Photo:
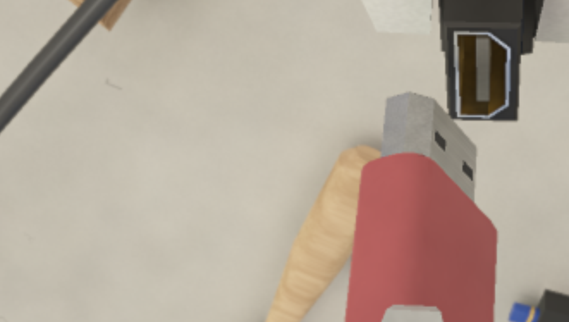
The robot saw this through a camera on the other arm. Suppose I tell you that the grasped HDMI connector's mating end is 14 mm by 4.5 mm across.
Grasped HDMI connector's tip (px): (437, 126)
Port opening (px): (482, 76)
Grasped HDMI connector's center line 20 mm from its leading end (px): (425, 295)
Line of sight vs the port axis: 53.5 degrees
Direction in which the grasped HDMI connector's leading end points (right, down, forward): [0.08, -0.87, 0.49]
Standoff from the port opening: 6.7 mm
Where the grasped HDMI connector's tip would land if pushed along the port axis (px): (441, 75)

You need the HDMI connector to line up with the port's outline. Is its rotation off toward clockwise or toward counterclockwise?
It's off toward counterclockwise.

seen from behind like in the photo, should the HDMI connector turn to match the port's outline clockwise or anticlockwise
clockwise

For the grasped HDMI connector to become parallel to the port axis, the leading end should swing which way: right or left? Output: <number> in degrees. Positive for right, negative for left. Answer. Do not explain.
0.0
